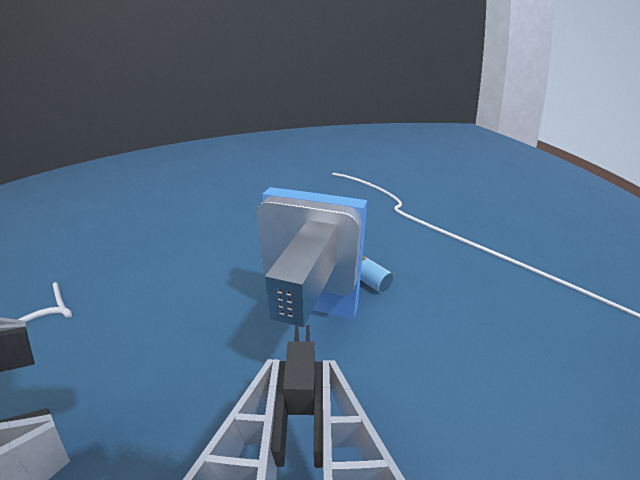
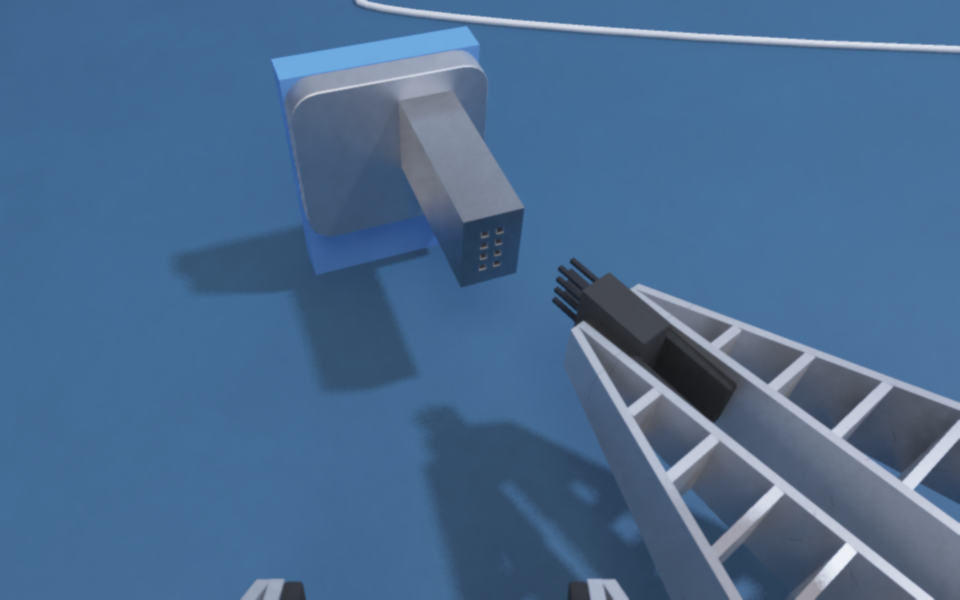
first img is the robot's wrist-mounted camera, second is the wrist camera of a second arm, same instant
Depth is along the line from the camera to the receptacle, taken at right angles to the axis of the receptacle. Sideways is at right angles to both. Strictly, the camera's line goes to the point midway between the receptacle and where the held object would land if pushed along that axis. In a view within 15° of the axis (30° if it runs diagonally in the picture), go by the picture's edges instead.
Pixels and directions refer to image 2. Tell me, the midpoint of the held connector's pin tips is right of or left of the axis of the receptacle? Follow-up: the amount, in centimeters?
Right, 1.01 cm
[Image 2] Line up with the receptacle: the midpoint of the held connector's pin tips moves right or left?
Left
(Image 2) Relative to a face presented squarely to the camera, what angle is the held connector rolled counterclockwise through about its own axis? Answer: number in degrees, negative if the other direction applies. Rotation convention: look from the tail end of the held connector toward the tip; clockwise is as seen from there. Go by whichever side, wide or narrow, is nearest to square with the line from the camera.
-34.9
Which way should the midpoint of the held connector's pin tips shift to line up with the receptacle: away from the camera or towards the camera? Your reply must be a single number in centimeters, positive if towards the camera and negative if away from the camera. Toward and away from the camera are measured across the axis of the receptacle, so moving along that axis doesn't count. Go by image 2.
0.57
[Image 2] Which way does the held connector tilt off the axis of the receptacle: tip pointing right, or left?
Left
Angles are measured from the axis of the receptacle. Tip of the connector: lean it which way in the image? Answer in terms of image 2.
Right
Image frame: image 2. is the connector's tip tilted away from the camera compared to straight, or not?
no
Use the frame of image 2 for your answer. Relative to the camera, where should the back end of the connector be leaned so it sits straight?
Toward the camera
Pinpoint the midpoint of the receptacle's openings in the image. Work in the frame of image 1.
[284, 302]
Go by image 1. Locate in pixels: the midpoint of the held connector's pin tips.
[302, 336]
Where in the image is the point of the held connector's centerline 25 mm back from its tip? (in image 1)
[299, 401]
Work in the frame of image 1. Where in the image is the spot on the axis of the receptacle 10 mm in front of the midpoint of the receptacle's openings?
[273, 321]
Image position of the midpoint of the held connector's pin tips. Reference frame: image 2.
[562, 279]
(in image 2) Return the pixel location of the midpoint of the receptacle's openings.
[491, 249]
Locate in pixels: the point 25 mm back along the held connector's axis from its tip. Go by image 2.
[647, 354]
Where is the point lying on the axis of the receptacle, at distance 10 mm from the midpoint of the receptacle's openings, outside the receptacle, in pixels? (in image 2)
[509, 281]
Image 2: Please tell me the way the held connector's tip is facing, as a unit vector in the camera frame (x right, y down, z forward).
[-0.64, -0.61, 0.47]
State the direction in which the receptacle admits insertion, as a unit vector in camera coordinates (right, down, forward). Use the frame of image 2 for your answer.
[-0.37, -0.73, 0.58]
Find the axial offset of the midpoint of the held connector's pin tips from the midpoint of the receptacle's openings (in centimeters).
1.27 cm
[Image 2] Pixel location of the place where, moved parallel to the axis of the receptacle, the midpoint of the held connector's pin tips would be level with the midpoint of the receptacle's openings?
[538, 240]
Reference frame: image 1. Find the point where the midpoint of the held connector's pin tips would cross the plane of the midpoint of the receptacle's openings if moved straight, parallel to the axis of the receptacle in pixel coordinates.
[315, 312]
